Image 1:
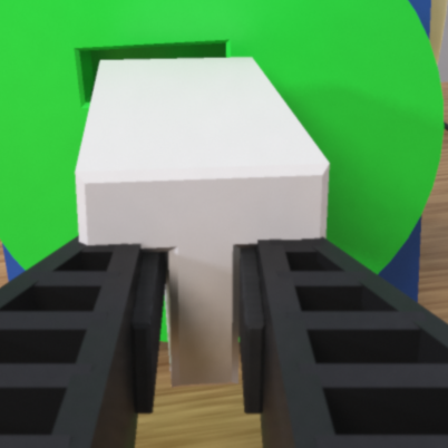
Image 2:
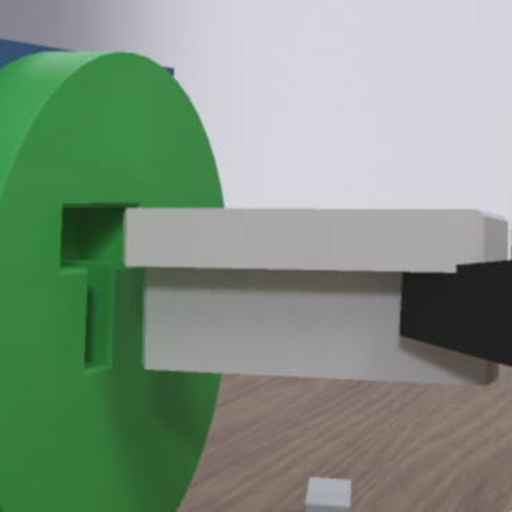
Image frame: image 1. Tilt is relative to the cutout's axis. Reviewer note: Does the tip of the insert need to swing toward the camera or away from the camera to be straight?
The tip needs to swing 4° toward the camera.
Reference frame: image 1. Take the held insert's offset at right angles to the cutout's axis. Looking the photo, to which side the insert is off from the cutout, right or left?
Right
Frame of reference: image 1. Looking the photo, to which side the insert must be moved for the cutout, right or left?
Left
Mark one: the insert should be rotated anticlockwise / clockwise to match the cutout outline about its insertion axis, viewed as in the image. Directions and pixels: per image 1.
anticlockwise
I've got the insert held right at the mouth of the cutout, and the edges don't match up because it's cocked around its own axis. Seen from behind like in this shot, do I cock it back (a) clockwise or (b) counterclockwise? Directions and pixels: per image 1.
b
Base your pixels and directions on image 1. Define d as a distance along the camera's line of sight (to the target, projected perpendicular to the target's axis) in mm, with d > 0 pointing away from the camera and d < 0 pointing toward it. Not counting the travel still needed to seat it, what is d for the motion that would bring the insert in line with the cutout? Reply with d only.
1
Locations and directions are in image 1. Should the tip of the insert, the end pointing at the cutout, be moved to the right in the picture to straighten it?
Yes
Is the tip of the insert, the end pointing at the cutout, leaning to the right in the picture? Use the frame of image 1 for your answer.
No
